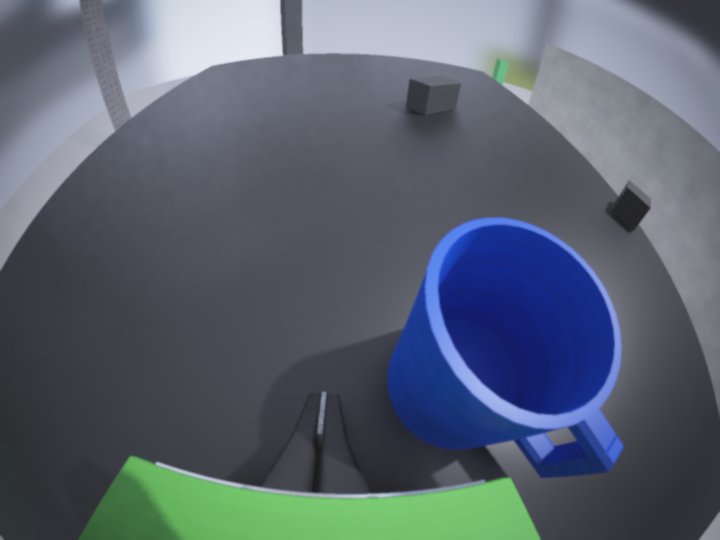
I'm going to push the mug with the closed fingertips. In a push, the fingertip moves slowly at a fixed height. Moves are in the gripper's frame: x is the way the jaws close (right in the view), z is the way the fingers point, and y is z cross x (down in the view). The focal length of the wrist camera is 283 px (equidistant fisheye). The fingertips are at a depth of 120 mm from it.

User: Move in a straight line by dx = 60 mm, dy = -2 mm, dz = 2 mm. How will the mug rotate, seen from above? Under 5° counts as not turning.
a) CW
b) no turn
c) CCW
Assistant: b
